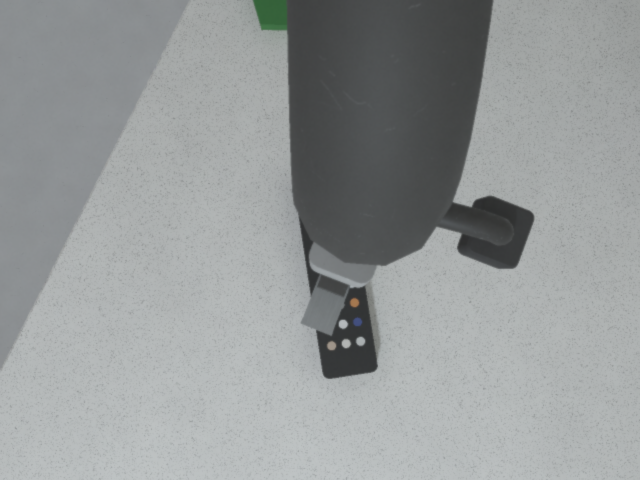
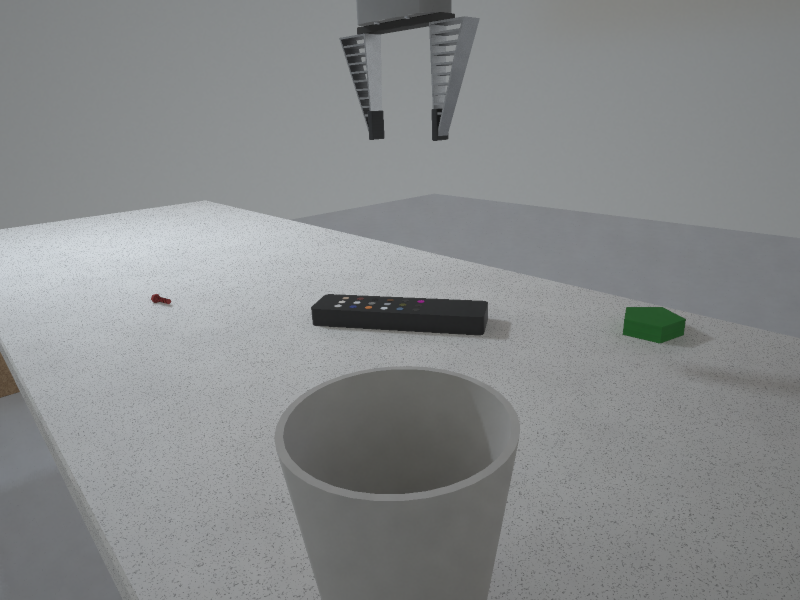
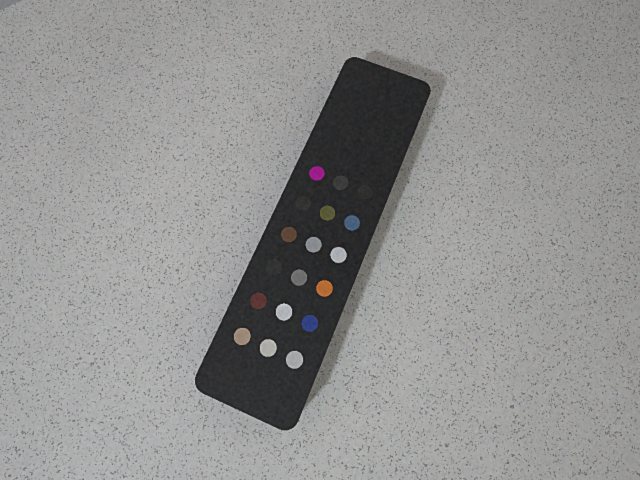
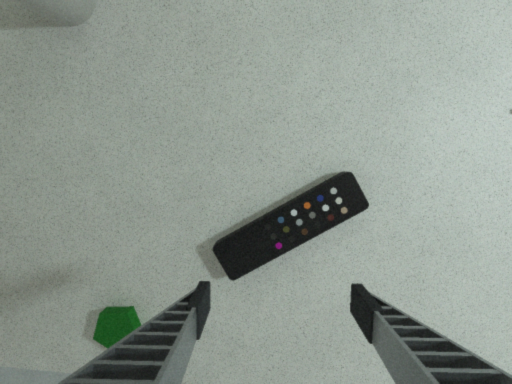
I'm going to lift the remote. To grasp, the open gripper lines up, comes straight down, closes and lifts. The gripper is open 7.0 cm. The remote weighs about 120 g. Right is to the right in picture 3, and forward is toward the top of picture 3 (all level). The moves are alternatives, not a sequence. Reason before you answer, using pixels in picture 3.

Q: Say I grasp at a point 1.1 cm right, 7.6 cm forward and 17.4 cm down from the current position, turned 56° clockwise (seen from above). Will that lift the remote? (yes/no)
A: Open fingertips: (315, 58) and (439, 94)
Their height above the table: 0.4 cm
Way in: clear.
The fingers overlap it by 1.5 cm from their tips.
They only catch its edge, so the first finger pushes it aside.
Answer: no

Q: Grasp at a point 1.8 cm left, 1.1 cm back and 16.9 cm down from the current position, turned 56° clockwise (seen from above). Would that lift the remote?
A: Open fingertips: (255, 205) and (394, 251)
Their height above the table: 0.9 cm
Way in: clear.
The fingers overlap it by 1.0 cm from their tips.
Width at the pads: 4.6 cm
Once gripped, the pads press on it head-on.
Weight: about 120 g
Center of mass: (323, 226), 0.1 cm horizontally from the middle of where it's gripped
The pads can hold that.
Answer: Yes.
